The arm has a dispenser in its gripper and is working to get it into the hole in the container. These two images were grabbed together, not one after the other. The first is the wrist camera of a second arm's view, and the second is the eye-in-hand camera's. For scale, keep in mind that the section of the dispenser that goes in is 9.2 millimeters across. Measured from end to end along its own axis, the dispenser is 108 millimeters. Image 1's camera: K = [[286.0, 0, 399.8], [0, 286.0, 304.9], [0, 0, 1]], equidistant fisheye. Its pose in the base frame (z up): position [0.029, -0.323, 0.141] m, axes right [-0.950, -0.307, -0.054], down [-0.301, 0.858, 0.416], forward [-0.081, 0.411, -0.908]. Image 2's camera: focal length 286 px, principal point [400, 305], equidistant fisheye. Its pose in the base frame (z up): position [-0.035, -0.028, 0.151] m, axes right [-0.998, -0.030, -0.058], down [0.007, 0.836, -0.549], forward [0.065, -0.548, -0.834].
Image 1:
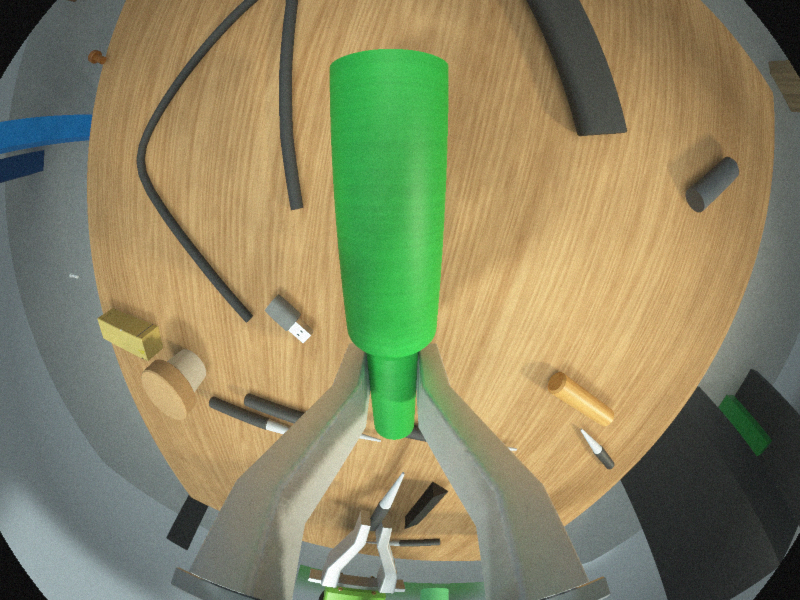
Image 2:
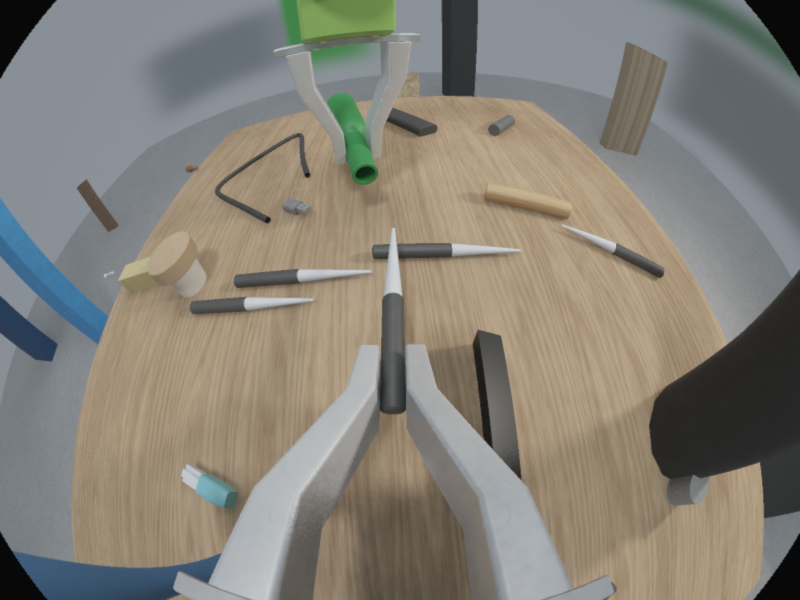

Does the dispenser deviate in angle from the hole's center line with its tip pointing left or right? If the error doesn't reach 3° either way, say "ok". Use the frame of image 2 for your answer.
right
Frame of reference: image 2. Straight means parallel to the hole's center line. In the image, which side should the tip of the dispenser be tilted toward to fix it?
Left
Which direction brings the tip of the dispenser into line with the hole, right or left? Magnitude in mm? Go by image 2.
left, 5.0 mm
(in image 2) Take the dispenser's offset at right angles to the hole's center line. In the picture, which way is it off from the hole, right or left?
right
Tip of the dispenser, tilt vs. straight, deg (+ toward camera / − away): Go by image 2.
-10.5°
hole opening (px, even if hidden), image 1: [394, 423]
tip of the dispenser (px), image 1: [403, 473]
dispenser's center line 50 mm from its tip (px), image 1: [385, 503]
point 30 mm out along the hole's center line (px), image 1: [395, 451]
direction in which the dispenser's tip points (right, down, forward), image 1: [0.27, -0.88, -0.40]
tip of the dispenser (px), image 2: [393, 228]
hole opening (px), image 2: [365, 174]
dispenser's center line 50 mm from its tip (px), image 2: [393, 294]
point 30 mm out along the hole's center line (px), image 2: [374, 199]
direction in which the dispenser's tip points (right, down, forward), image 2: [-0.01, -0.82, 0.57]
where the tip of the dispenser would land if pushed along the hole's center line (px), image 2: [372, 173]
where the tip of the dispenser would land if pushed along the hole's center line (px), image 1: [404, 424]
